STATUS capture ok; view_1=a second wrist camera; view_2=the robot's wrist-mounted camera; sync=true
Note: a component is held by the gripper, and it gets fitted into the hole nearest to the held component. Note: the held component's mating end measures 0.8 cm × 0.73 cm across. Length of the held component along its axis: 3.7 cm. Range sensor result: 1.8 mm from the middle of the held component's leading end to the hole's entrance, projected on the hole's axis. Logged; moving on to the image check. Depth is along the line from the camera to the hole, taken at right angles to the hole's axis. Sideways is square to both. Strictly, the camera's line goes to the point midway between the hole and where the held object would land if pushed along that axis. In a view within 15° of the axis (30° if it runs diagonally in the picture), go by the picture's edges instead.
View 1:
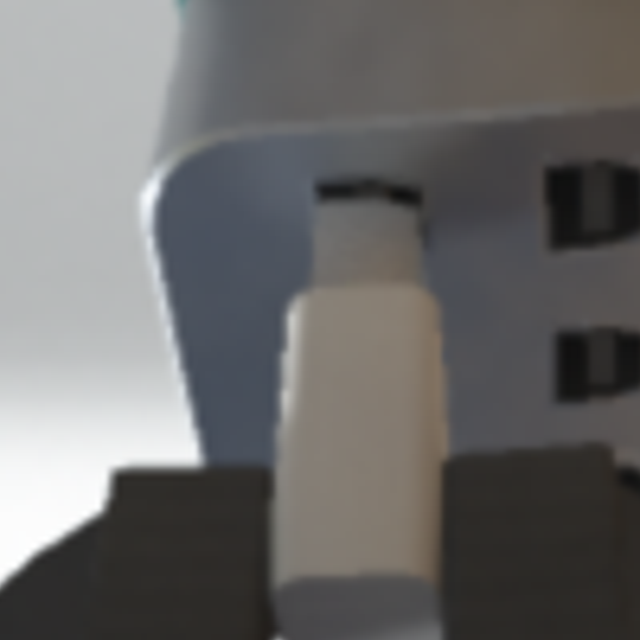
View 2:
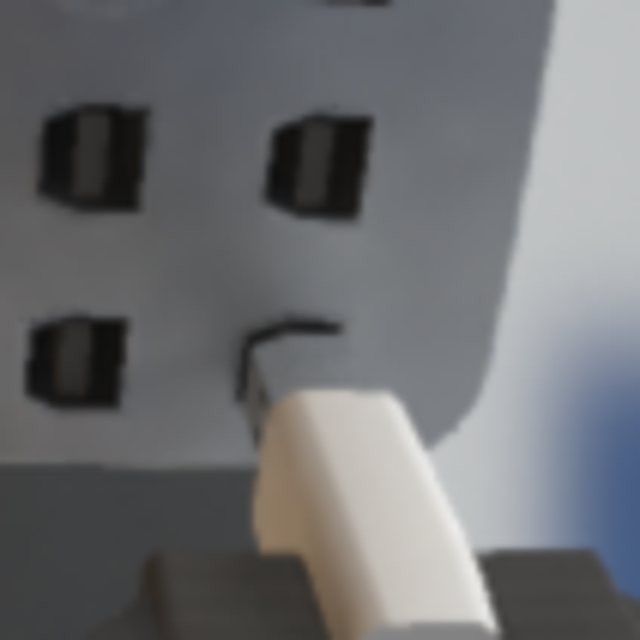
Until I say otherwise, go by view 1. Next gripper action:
It's lined up and straight, so slide it straight in.
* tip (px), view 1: [371, 239]
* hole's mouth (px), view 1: [372, 223]
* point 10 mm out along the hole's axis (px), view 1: [369, 311]
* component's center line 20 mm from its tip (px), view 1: [366, 428]
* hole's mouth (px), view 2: [287, 368]
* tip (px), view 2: [292, 378]
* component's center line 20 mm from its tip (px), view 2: [350, 528]
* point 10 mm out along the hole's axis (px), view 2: [314, 436]
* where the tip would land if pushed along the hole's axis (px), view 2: [288, 367]
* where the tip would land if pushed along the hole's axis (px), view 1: [372, 224]
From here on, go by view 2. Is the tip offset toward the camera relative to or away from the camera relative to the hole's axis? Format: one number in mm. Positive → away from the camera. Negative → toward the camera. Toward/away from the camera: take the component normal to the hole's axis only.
-0.1
